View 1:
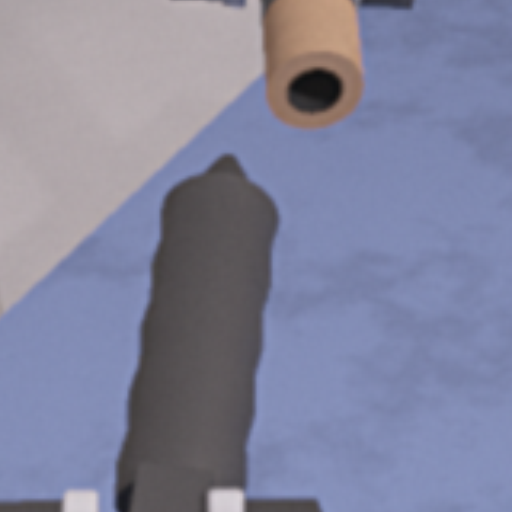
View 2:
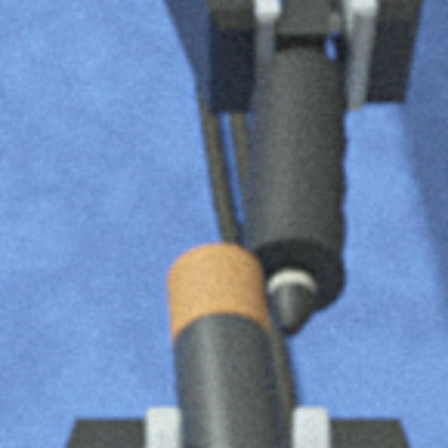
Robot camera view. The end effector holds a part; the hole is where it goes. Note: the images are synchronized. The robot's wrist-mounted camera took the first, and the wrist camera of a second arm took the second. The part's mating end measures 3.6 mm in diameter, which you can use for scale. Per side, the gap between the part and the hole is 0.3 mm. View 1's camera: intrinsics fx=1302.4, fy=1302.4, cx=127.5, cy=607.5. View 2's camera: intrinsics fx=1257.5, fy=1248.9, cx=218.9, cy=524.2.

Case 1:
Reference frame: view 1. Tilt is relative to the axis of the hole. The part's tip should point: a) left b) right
a

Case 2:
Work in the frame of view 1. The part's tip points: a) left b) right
b

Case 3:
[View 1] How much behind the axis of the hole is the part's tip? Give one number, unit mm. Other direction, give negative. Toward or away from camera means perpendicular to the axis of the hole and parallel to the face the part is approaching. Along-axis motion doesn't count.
5
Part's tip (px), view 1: (228, 160)
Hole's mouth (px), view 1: (314, 91)
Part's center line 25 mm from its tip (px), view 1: (187, 435)
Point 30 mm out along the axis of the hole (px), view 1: (345, 445)
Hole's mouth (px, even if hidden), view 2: (214, 279)
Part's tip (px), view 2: (290, 331)
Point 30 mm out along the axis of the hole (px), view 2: (188, 39)
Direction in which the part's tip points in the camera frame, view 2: [-0.06, 0.82, -0.57]
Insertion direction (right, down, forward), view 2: [0.08, 0.81, -0.58]
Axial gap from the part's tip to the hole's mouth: 0 mm
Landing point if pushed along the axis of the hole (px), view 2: (290, 333)
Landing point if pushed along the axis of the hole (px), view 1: (228, 158)
